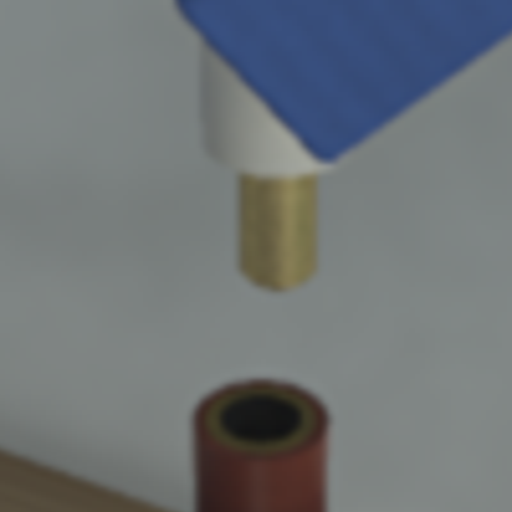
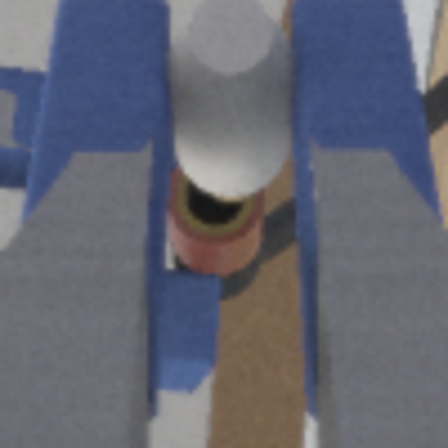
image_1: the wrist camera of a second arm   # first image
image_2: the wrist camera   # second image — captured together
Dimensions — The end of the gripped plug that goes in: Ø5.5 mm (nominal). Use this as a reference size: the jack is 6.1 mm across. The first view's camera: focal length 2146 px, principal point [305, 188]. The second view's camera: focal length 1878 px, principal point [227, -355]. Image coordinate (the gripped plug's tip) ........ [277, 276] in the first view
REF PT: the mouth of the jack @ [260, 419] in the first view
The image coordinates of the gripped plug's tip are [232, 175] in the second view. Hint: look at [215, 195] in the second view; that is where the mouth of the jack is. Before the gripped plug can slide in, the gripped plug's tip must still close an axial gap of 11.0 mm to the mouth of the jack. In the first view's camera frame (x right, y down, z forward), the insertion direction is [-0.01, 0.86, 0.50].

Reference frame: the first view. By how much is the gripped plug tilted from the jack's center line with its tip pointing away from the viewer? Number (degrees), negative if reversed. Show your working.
If it were straight, the gripped plug would be seen about 57° from end-on
It's seen about 57° from end-on
Its rear end leans 57 - 57 = 0°
Final answer: 0
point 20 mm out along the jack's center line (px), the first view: [260, 177]
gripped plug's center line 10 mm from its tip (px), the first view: [278, 151]
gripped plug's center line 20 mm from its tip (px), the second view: [231, 106]
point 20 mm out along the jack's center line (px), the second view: [213, 132]
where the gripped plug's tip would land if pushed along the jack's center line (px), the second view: [232, 208]
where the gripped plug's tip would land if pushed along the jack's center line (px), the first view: [277, 404]

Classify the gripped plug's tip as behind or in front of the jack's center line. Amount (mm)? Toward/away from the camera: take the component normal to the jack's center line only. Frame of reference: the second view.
1.3 mm in front

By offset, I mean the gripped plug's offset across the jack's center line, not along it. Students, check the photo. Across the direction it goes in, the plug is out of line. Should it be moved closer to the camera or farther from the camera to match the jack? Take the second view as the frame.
Farther
